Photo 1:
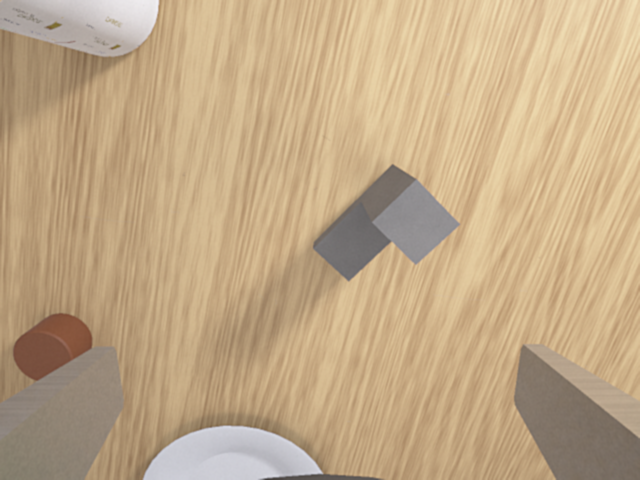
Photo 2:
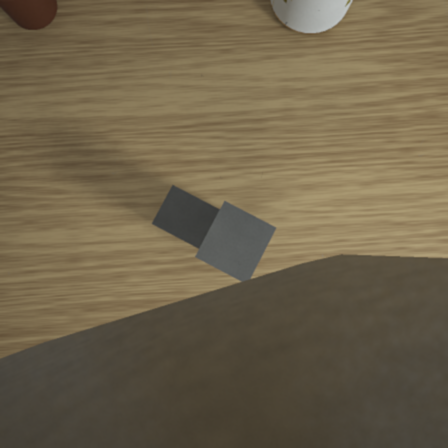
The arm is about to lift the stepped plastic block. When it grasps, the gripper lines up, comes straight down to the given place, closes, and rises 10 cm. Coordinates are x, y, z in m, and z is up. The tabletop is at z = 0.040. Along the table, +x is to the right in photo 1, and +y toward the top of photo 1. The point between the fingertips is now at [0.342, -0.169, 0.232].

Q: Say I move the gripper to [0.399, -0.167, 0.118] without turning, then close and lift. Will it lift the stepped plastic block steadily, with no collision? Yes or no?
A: No
